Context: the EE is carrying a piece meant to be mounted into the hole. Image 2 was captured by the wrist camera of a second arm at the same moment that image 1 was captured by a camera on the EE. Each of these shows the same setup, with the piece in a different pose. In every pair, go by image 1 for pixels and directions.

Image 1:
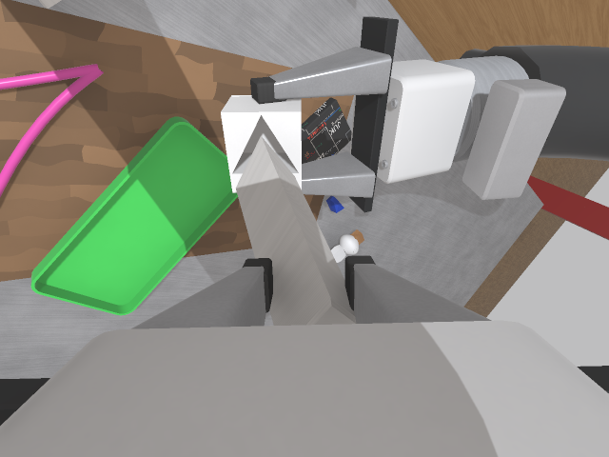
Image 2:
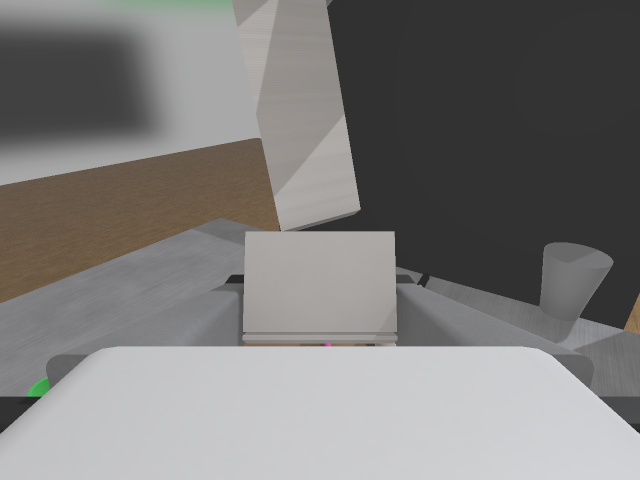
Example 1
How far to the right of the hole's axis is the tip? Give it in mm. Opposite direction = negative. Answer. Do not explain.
0.8

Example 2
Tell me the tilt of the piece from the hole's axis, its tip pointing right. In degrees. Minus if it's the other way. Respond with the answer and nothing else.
-20

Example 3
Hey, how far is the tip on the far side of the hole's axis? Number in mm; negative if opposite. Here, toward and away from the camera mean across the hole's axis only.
3.1

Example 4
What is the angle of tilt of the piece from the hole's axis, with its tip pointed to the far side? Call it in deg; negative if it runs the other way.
-6

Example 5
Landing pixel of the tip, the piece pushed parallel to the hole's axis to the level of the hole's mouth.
(264, 161)

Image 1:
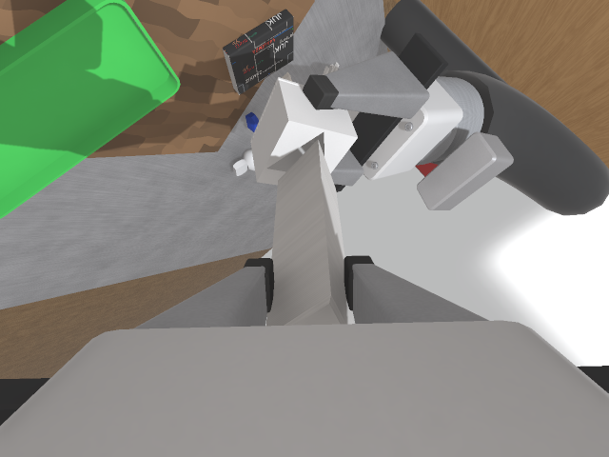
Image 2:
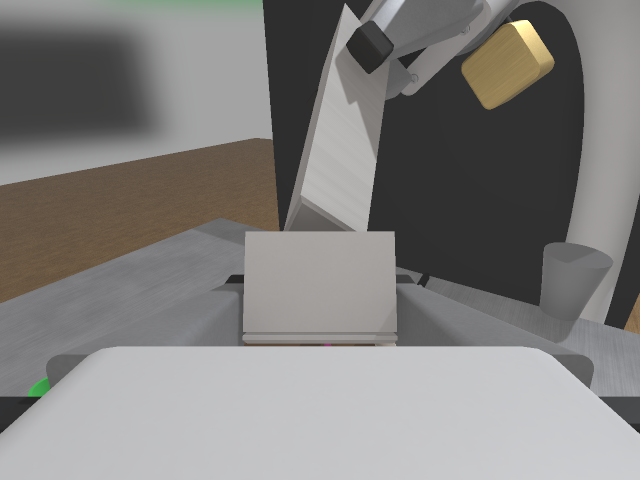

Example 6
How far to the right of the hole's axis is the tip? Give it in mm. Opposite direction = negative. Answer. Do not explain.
1.5

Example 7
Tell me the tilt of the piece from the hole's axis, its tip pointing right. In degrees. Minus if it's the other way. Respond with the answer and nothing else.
7

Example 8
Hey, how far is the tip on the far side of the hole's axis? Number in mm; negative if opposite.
2.7

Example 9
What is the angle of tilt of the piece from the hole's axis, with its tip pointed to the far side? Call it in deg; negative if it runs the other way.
18

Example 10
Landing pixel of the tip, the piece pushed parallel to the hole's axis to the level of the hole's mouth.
(309, 163)
